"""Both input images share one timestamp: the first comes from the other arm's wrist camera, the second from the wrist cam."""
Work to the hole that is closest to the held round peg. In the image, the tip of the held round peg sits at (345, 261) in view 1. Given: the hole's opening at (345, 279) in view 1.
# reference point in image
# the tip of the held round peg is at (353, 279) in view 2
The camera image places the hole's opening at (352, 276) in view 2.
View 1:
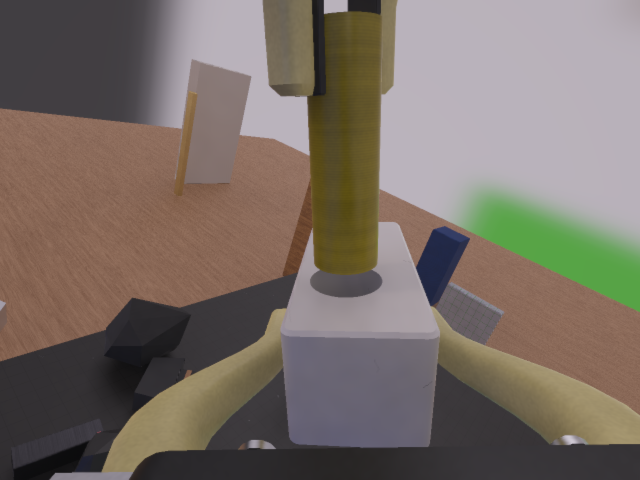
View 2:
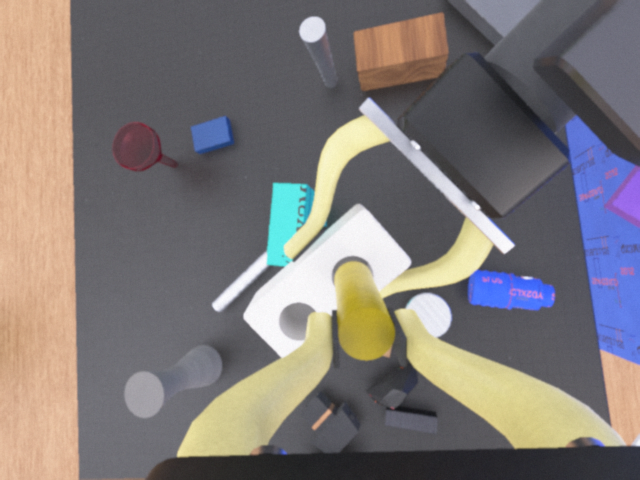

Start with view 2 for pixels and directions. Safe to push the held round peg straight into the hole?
Yes. It's lined up and straight, so push it straight in.
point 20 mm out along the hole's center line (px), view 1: (345, 204)
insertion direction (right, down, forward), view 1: [0.03, 0.94, 0.35]
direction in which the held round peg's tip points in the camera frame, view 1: [0.03, 0.94, 0.35]
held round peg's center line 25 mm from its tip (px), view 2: (358, 300)
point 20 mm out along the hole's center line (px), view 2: (356, 290)
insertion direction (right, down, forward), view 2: [0.02, -0.18, 0.98]
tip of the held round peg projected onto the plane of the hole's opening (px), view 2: (352, 276)
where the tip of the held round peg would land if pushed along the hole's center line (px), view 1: (345, 279)

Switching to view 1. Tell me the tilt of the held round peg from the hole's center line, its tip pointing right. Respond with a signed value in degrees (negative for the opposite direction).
0
